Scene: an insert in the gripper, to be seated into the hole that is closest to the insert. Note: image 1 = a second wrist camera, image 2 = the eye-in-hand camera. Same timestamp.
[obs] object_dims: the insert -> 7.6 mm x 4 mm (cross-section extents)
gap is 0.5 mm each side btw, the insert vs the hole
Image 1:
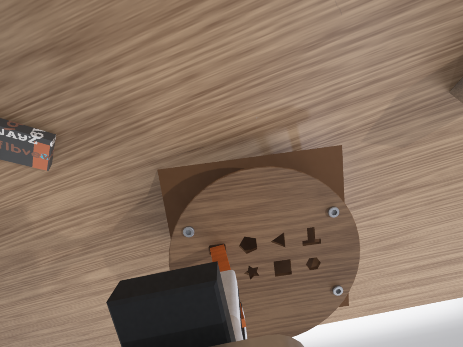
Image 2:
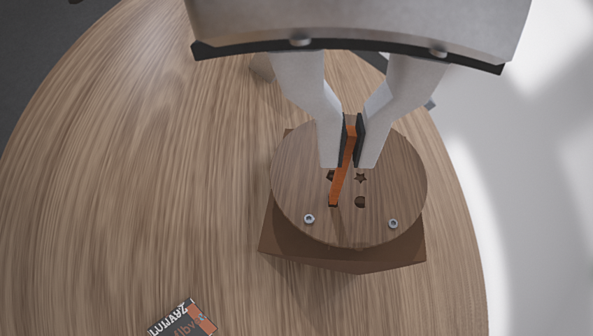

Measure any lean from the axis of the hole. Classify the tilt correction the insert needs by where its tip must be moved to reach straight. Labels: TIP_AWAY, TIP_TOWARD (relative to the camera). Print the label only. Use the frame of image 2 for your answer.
TIP_AWAY

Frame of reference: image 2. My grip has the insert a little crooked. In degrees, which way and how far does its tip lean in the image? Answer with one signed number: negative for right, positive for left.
5°
